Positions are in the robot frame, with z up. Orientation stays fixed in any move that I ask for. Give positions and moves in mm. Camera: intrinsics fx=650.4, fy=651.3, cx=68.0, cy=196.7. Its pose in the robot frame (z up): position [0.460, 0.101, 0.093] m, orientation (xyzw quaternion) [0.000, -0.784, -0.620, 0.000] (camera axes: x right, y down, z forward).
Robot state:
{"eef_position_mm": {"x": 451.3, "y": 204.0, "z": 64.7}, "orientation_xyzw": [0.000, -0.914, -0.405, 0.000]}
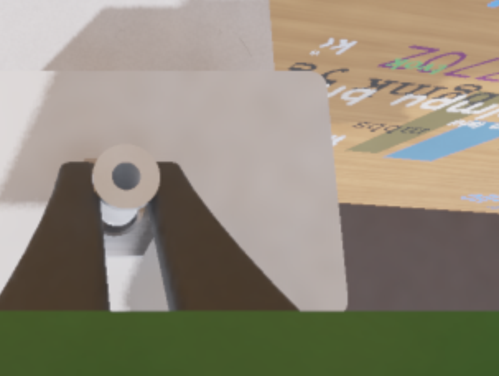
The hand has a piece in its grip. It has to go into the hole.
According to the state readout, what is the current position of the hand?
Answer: {"x": 451.3, "y": 204.0, "z": 64.7}

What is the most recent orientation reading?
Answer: [0.000, -0.914, -0.405, 0.000]

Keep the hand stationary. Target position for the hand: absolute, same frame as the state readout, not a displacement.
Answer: {"x": 451.3, "y": 204.0, "z": 64.7}

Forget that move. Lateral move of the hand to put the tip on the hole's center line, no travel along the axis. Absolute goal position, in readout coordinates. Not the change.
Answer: {"x": 451.7, "y": 204.0, "z": 64.7}
